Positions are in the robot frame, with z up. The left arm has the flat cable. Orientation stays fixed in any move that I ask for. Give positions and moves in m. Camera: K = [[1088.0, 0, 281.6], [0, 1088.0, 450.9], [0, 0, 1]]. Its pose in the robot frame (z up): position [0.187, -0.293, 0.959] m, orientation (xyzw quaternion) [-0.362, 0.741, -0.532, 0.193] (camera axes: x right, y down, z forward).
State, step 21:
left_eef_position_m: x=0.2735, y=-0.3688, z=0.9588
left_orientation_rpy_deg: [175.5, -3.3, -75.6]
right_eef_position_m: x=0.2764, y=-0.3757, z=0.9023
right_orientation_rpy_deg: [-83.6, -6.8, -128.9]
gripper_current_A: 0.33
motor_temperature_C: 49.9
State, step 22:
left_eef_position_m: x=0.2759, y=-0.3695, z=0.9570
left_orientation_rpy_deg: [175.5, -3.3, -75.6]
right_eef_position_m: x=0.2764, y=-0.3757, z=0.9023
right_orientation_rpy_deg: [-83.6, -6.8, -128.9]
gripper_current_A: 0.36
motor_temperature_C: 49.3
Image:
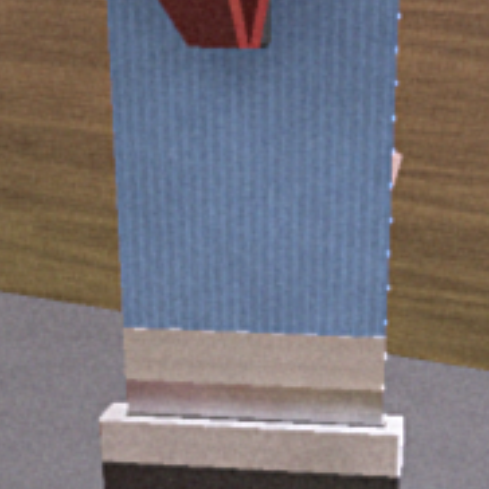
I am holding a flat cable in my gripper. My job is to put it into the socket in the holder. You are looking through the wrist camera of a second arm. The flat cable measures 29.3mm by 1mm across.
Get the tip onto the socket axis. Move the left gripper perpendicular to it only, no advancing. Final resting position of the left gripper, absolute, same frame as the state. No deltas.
x=0.2761, y=-0.3693, z=0.9570
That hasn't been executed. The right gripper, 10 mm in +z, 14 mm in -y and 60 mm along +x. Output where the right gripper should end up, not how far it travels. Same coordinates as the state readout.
x=0.3364, y=-0.3897, z=0.9123
